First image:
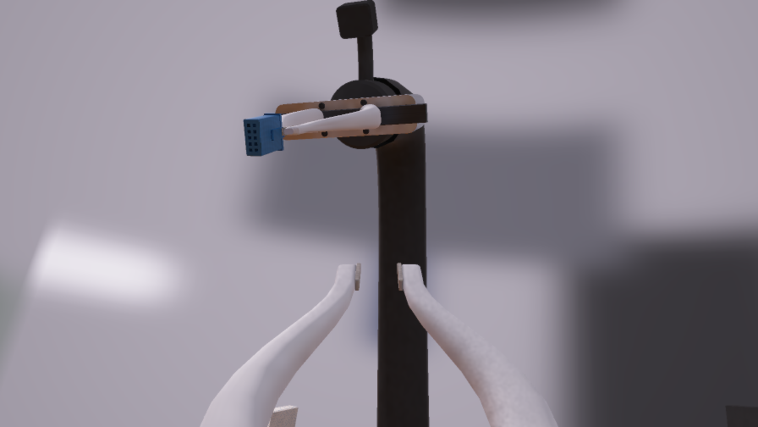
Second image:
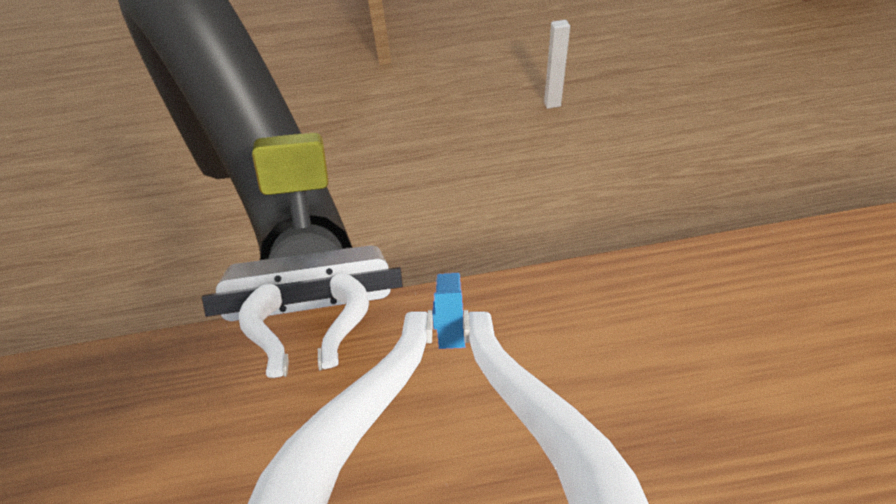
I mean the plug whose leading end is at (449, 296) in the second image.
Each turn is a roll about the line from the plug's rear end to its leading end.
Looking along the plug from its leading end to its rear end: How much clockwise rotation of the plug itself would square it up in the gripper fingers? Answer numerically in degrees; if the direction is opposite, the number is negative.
-4
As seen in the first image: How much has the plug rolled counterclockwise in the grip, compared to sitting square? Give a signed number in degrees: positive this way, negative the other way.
-4
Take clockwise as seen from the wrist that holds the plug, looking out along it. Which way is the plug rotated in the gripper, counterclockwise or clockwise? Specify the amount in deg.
counterclockwise, 4°
